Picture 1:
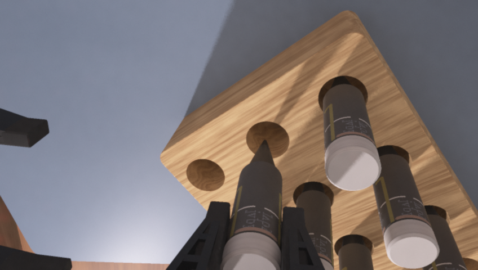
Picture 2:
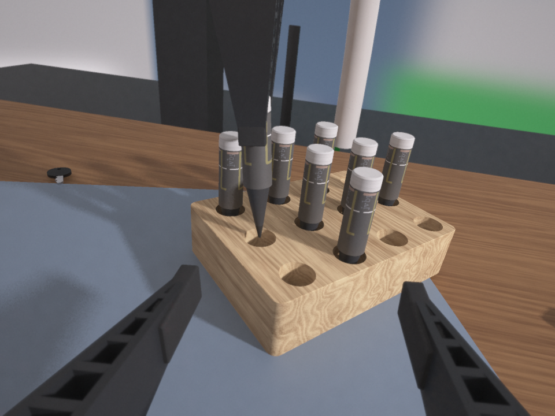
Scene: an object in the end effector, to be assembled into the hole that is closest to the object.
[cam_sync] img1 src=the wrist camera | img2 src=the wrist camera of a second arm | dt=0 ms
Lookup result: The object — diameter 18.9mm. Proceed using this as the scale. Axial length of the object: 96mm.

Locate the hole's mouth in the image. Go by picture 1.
(267, 140)

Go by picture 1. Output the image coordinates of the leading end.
(265, 141)

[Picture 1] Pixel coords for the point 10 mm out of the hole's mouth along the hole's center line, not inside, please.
(265, 150)

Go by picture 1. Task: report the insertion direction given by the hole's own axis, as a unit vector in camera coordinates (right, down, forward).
[0.17, -0.50, 0.85]

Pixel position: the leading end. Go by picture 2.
(259, 237)

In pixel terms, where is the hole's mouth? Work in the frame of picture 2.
(259, 237)

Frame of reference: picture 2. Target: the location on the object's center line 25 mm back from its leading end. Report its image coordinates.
(258, 204)

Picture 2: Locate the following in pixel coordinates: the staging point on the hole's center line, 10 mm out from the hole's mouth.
(260, 225)

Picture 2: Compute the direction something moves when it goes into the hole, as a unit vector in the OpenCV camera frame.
[-0.09, 0.87, 0.48]

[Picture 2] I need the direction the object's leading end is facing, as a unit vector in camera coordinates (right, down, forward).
[0.01, 0.91, 0.42]

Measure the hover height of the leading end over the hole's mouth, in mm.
1.1 mm

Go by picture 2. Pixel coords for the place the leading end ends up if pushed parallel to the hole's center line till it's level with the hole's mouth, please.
(259, 238)

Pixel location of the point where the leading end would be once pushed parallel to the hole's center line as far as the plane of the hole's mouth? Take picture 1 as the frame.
(265, 140)

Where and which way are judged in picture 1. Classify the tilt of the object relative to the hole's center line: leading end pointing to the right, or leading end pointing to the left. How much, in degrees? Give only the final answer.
Left, 3°

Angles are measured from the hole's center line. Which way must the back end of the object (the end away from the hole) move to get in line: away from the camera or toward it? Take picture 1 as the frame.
Away from the camera

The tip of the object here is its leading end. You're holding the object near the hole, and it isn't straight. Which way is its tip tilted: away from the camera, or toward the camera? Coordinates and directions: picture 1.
away
